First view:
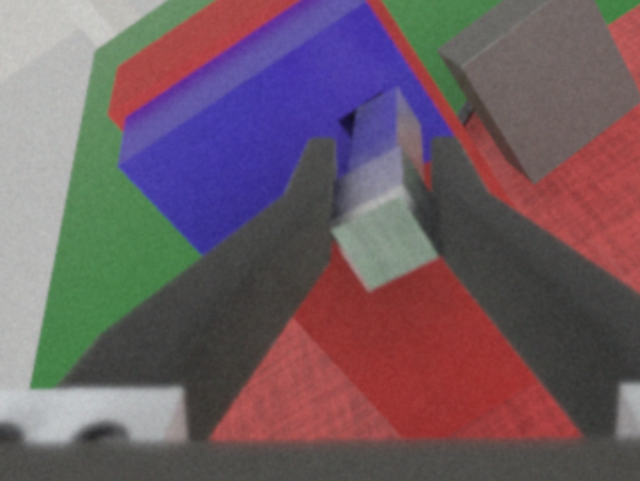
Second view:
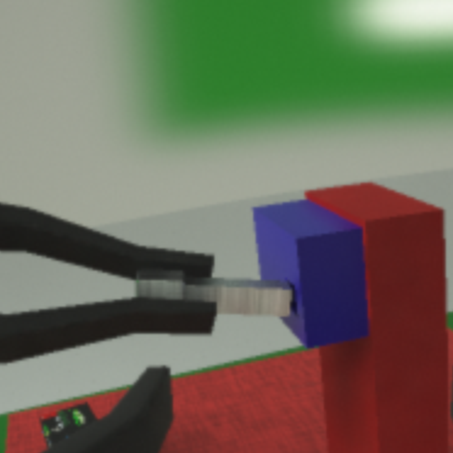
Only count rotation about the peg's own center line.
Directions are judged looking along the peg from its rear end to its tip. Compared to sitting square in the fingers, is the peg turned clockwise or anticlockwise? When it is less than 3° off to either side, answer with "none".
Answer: Anticlockwise
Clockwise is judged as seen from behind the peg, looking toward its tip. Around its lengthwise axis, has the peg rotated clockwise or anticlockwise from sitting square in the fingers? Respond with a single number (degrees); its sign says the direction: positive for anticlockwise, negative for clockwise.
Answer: +30
